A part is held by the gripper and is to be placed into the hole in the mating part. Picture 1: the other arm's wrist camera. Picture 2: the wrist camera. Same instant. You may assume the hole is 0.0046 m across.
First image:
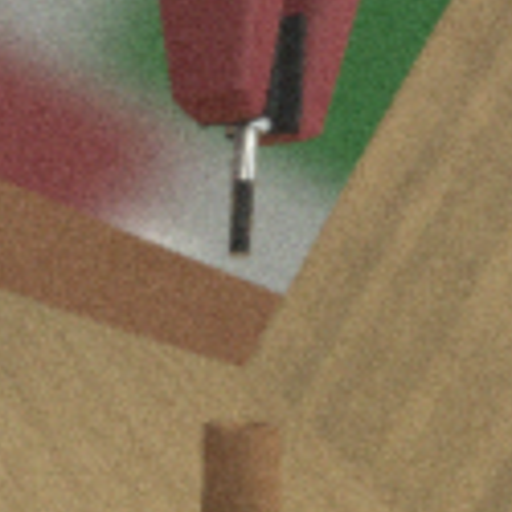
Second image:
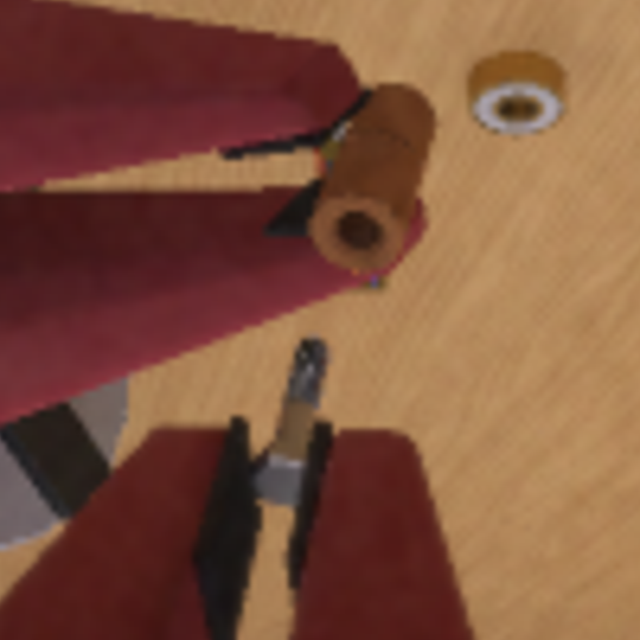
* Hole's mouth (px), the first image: [242, 424]
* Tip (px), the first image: [239, 256]
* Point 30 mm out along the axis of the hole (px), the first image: [252, 173]
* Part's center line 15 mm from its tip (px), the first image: [245, 134]
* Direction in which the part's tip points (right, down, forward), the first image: [-0.02, 0.99, -0.16]
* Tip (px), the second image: [313, 349]
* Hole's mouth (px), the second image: [356, 234]
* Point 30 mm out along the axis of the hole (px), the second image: [289, 436]
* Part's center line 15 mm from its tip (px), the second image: [288, 460]
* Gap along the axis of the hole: 2.0 cm
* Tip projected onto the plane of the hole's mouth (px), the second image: [356, 223]
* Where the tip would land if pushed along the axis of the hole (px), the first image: [233, 423]
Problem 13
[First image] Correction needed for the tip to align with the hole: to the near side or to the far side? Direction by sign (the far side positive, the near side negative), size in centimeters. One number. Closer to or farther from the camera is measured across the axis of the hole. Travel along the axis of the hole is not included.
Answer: -0.1
